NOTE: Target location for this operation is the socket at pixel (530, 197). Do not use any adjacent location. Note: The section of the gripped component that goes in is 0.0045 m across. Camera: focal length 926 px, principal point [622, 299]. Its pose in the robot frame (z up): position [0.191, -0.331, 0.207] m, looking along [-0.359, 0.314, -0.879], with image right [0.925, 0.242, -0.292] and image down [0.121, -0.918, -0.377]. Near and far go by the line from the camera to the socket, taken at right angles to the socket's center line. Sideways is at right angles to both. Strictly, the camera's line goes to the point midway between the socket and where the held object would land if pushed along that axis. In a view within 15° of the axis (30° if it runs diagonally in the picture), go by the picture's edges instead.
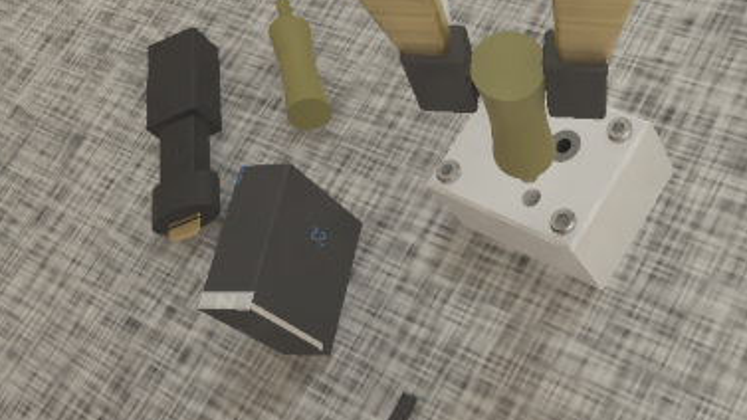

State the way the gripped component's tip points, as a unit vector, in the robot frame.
[-0.34, 0.08, -0.94]
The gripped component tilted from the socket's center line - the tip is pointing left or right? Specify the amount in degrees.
Left, 10°
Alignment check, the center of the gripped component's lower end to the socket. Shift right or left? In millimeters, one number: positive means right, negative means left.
-2.9
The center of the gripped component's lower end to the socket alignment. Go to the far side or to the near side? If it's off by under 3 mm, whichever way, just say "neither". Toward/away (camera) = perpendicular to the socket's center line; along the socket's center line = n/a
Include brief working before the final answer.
Tip at [528, 174], socket at [530, 197]
Gap along the axis ≈ 14.3 mm
Pushed straight in, it lands at [551, 204]
Its miss has a component of 17.7 px to the near side
Scale that way ≈ 3.34 px/mm
Offset = 17.7 / 3.34 = 5.3 mm
Answer: Far side
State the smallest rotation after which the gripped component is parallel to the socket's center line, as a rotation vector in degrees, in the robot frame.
[-4, -20, 0]
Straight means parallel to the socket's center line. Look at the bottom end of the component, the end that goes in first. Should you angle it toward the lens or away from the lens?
toward
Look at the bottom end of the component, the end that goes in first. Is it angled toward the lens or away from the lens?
away
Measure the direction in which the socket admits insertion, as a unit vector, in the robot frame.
[0.00, 0.00, -1.00]
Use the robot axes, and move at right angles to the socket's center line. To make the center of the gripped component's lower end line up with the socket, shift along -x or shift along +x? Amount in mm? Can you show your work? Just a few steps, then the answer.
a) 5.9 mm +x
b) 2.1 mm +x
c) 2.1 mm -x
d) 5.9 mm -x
Move right ≈ -2.9 mm, along [0.65, 0.76, 0.00]
Move to the far side ≈ 5.3 mm, along [-0.76, 0.65, 0.00]
x: -2.9 × 0.65 + 5.3 × -0.76 = -5.9 mm
Answer: d
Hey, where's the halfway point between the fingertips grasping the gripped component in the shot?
[514, 98]
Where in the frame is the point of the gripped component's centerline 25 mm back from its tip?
[520, 128]
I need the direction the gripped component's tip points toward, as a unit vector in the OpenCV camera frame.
[-0.03, 0.24, 0.97]
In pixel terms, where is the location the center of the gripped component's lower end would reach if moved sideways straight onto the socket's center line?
[507, 168]
